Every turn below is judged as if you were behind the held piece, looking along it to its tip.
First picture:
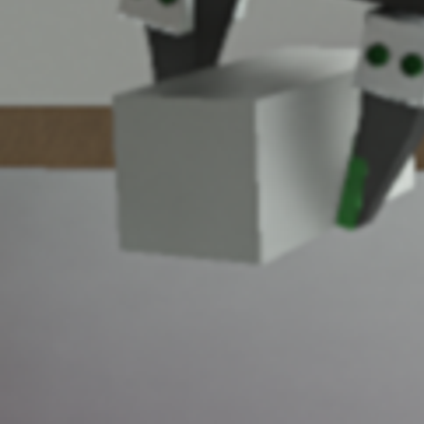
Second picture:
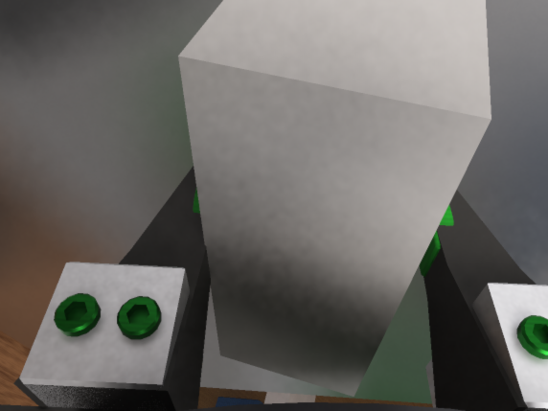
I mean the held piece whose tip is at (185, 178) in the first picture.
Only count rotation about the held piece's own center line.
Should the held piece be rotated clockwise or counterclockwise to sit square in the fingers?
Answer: counterclockwise
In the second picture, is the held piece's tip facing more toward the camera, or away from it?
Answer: away
